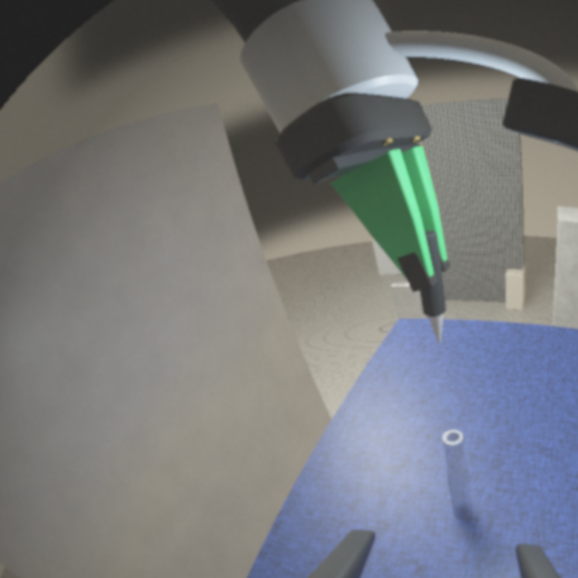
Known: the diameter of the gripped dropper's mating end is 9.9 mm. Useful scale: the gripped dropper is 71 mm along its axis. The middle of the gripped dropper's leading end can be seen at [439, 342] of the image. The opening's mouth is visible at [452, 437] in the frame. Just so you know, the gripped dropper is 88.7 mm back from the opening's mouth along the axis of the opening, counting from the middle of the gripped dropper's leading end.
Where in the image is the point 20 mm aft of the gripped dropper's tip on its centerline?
[435, 314]
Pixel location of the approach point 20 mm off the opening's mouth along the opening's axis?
[450, 419]
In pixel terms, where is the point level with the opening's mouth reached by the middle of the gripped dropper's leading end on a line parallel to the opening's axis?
[452, 437]
